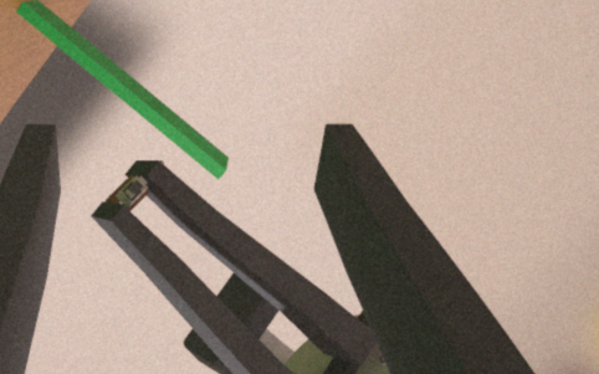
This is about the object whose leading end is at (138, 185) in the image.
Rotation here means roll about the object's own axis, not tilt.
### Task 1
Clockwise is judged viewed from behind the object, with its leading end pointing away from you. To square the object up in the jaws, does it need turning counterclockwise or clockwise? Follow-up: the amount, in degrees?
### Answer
7° clockwise
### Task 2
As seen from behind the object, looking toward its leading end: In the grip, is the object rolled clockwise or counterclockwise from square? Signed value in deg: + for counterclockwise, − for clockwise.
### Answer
+7
